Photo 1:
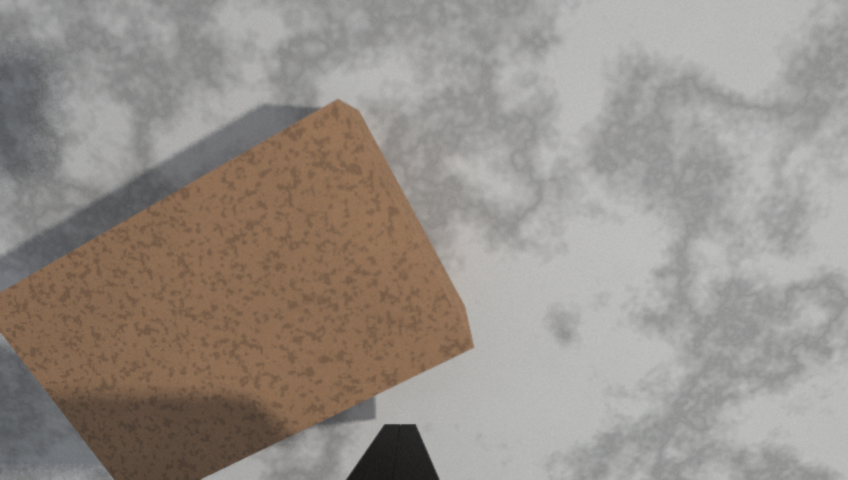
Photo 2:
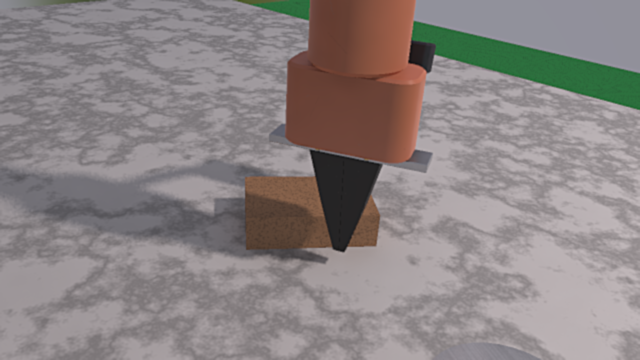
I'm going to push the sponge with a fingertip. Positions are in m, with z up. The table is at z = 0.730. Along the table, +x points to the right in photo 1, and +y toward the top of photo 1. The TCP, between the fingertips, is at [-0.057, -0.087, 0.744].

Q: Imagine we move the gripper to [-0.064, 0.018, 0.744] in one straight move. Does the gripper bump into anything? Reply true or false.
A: true
